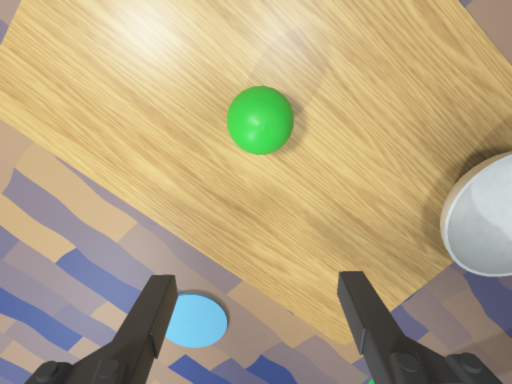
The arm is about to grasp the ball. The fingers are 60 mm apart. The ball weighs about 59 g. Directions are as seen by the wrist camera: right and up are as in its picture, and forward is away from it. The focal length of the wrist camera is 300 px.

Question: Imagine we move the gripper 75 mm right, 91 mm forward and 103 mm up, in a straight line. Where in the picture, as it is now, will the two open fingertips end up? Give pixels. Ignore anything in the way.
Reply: (323, 90) and (412, 89)

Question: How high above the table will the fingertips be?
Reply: 75 mm

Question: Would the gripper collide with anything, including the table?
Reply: No

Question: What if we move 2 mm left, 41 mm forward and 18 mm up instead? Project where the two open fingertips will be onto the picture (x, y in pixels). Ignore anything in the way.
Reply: (194, 226) and (312, 223)

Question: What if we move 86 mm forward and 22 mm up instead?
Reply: (211, 211) and (302, 210)

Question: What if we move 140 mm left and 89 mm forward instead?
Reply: (1, 244) and (91, 242)

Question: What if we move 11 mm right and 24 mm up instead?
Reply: (205, 220) and (366, 217)

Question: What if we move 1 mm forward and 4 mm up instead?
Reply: (177, 274) and (336, 271)

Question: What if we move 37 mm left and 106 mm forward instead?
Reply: (164, 240) and (247, 238)

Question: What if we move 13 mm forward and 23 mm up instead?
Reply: (185, 219) and (328, 217)
